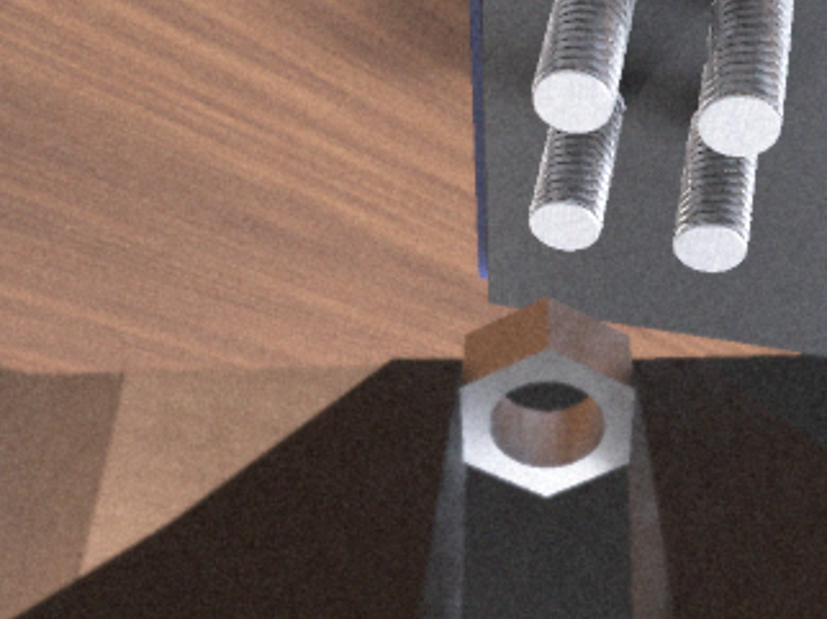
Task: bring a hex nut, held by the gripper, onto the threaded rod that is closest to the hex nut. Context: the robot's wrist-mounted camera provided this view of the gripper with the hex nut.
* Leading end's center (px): (547, 370)
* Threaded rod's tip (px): (572, 103)
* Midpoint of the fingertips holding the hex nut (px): (547, 390)
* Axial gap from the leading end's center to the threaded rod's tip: 2.93 cm
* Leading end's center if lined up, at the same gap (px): (513, 361)
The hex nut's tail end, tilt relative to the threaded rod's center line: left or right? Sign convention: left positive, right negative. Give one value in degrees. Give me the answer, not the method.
-7
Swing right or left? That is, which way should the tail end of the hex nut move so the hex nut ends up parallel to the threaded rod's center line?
Left
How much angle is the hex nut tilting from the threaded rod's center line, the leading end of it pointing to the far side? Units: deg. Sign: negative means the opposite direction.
19
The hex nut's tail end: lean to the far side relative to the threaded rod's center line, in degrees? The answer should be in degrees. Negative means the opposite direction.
-19
